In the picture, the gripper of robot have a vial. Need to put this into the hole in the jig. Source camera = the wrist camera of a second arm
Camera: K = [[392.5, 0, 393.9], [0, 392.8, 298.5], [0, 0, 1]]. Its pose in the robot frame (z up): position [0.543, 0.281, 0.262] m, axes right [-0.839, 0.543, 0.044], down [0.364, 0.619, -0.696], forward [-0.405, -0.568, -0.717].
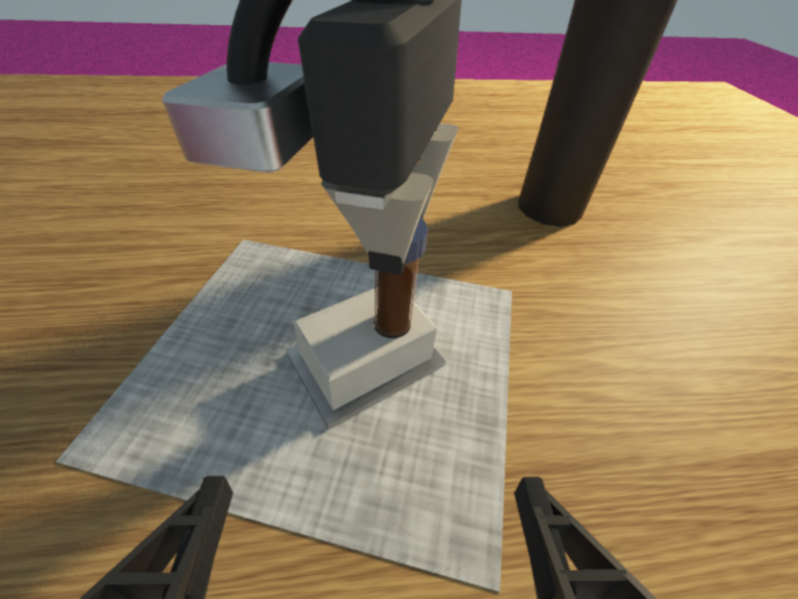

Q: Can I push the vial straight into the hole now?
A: Yes. It's lined up and straight, so slide it straight in.
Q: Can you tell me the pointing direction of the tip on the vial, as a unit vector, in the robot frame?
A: [0.00, 0.00, -1.00]
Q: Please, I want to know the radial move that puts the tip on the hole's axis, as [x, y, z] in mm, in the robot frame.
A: [0.3, -0.2, 0.0]
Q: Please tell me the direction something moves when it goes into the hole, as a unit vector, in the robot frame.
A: [0.00, 0.00, -1.00]
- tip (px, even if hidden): (392, 322)
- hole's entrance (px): (392, 323)
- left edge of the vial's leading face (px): (376, 321)
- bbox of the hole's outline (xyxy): [373, 309, 411, 338]
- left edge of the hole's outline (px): (373, 322)
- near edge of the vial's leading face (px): (391, 335)
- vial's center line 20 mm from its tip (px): (393, 303)
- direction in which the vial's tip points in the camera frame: [-0.04, 0.70, 0.72]
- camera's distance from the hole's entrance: 28.6 cm
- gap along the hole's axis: 1 mm
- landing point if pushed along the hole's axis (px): (392, 323)
